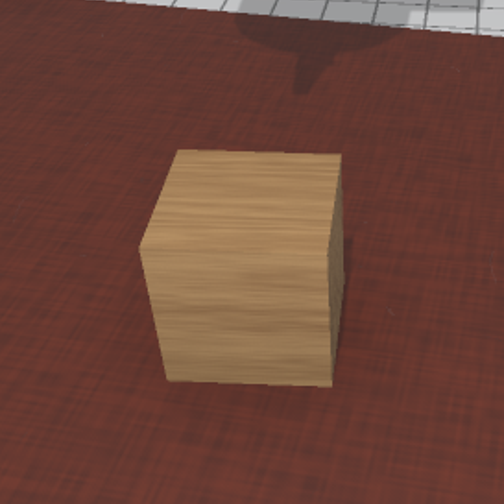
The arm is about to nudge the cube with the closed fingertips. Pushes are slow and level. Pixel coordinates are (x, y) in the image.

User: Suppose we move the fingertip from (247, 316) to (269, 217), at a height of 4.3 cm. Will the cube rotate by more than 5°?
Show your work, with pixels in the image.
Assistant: In the image, it goes mostly up.
The center of mass is at (254, 267). Projected to the push's height, it's at (249, 220).
The push's line passes right of the center of mass.
Pushing up, right of the center of mass, turns it counterclockwise.
Answer: Yes.
